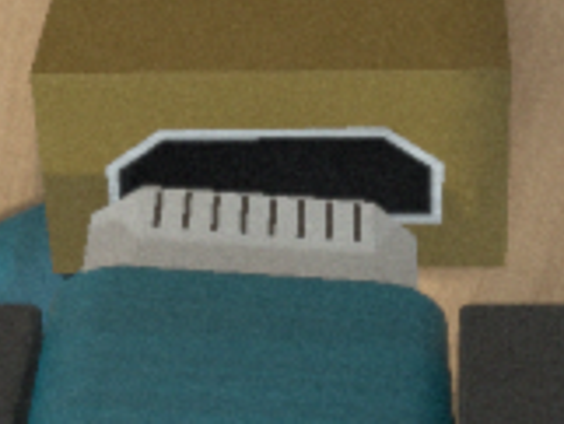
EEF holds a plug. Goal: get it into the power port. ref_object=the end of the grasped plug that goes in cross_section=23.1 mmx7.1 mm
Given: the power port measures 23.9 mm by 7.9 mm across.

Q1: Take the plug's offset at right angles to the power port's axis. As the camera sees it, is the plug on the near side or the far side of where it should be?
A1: the near side

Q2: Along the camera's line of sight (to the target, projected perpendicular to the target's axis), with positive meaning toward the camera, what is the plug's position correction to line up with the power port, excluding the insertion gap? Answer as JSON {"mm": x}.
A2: {"mm": -2}

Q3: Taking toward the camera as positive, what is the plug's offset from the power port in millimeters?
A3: 2 mm

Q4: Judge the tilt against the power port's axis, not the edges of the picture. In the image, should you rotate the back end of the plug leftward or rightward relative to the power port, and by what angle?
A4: Leftward, 2°

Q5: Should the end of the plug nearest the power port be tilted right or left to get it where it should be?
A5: right

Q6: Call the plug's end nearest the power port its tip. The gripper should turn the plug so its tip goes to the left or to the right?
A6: So the tip goes to the right.

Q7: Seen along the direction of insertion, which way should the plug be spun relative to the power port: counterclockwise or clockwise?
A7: It should be spun counterclockwise.

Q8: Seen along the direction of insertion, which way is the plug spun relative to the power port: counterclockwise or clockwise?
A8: It's spun clockwise.

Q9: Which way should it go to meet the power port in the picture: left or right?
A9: Right
